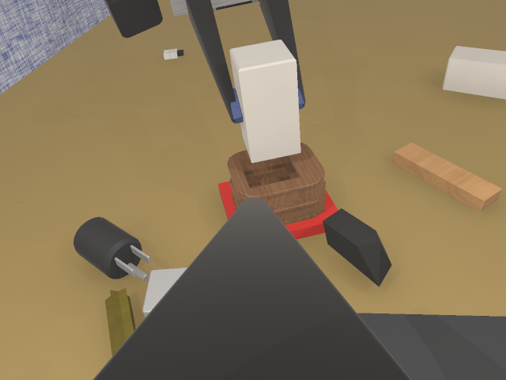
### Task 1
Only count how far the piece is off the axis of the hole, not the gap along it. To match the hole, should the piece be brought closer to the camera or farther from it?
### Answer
Closer

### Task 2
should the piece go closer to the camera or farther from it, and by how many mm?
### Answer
closer to the camera, 13 mm

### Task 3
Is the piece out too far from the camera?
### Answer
Yes

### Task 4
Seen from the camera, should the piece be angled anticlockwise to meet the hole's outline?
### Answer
Yes

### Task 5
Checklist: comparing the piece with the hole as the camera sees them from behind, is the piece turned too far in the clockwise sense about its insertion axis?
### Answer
Yes

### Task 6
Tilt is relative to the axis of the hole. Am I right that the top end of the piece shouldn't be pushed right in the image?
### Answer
No

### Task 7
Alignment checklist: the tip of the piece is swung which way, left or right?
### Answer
right

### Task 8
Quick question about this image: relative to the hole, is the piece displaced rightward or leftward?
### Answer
It's displaced rightward.
